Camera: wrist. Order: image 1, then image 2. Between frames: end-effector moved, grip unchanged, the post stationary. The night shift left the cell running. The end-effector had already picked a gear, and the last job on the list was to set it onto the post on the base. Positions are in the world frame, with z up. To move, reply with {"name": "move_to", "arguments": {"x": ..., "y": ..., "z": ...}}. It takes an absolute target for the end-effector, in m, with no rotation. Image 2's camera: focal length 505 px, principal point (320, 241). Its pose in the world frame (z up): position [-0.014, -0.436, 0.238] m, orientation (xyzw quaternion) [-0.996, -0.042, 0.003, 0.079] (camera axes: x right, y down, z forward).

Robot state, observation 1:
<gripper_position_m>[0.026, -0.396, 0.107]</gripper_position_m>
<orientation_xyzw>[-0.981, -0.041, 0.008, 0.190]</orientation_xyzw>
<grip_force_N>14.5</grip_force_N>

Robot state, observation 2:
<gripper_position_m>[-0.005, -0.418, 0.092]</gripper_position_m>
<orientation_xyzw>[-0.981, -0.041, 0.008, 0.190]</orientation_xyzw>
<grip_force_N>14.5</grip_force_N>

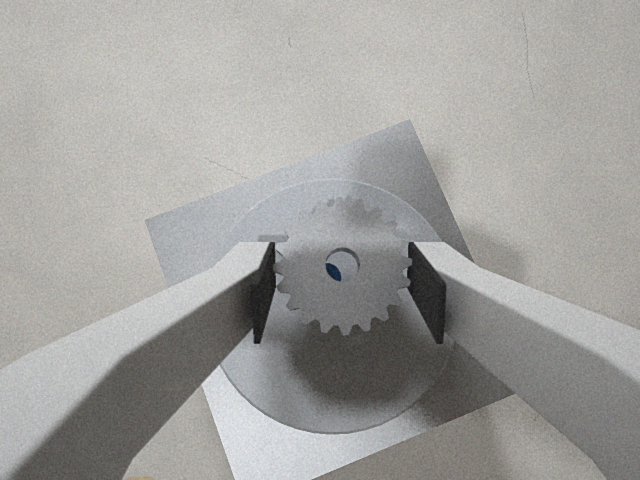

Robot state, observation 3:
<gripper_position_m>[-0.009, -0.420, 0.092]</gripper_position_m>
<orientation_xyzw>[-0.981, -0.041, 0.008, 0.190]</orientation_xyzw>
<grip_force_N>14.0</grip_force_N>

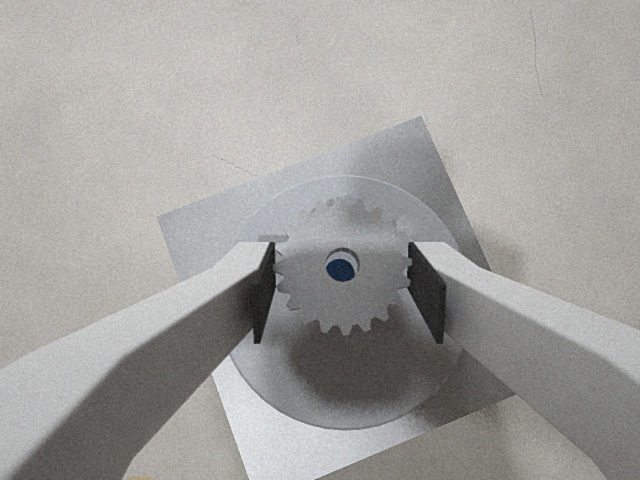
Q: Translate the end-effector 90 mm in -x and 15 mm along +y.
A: {"name": "move_to", "arguments": {"x": -0.099, "y": -0.405, "z": 0.092}}

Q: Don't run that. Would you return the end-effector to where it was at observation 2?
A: {"name": "move_to", "arguments": {"x": -0.005, "y": -0.418, "z": 0.092}}

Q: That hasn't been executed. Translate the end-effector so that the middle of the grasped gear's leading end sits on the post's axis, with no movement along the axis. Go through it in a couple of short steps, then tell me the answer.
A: Now at [-0.009, -0.420, 0.092]
Move by [0.000, -0.001, 0.000]
x: -0.009 + 0.000 = -0.009
y: -0.420 - 0.001 = -0.421
z: 0.092 + 0.000 = 0.092
Final answer: {"name": "move_to", "arguments": {"x": -0.009, "y": -0.421, "z": 0.092}}
